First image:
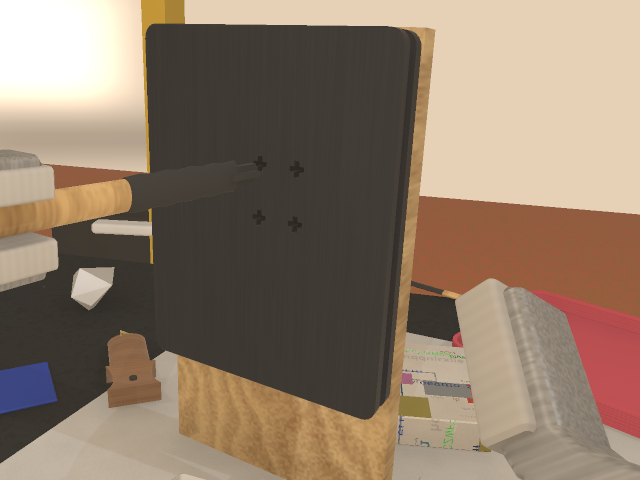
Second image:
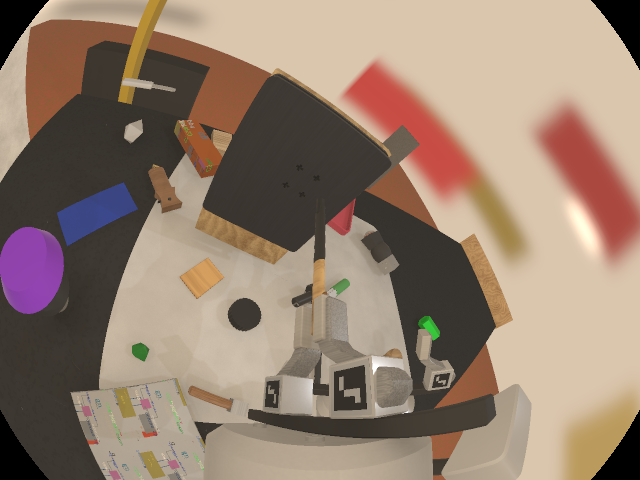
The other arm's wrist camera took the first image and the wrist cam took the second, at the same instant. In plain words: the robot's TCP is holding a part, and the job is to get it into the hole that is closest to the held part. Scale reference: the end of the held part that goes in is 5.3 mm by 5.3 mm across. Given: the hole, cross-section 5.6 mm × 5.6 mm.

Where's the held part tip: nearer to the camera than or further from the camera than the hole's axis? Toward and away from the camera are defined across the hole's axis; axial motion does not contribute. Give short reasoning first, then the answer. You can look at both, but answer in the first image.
The first image: tip at (253, 172), hole at (296, 169)
The second image: tip at (320, 200), hole at (316, 178)
Let g be the gap along the axis, d the offset away from the first image's camera, and s the offset downward in the first image
s ≈ -2.2 mm
In the first image it looks 12.3 mm out along the axis: 0.54 g + 0.84 d + 0.01 s = 12.3
In the second image it looks 13.9 mm out along the axis: 0.54 g - 0.22 d + 0.81 s = 13.9
Solving: g = 27.7 mm, d = -3.2 mm
Final answer: Nearer
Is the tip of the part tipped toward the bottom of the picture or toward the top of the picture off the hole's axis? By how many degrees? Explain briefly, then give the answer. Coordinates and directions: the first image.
Tip at (253, 172)
50 mm back along its center line: (118, 196)
If it were straight, that would be at (118, 202)
The difference has a component of 5.5 px toward the top of the picture
At about 4.69 px/mm, that's 5.5 / 4.69 = 1.2 mm
Its back end leans asin(1.2 / 50) = 1° that way, so its tip points toward the bottom of the picture
Final answer: 1 degree down
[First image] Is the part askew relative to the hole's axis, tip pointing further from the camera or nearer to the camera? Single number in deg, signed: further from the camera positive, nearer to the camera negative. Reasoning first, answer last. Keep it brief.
If it were straight, the part would be seen about 37° from end-on
It's seen about 36° from end-on
Its back end leans 37 - 36 = 1° nearer to the camera, so its tip points further from the camera
Final answer: 1
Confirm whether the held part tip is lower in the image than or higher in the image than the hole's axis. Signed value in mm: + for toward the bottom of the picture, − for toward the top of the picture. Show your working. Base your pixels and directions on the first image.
Tip at (253, 172), hole at (296, 169)
Gap along the axis ≈ 27.8 mm
Pushed straight in, it lands at (302, 161)
Its miss has a component of 6.7 px toward the top of the picture
Scale that way ≈ 3.06 px/mm
Offset = 6.7 / 3.06 = 2.2 mm
Final answer: -2.2
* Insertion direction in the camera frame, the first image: [0.49, -0.23, 0.84]
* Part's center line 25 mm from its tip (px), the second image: (320, 228)
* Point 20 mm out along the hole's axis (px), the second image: (315, 194)
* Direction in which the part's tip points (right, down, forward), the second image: [0.01, -0.73, 0.68]
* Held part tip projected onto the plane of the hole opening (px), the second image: (321, 177)
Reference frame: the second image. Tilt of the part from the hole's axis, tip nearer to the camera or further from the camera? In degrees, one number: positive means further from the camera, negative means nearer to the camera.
1
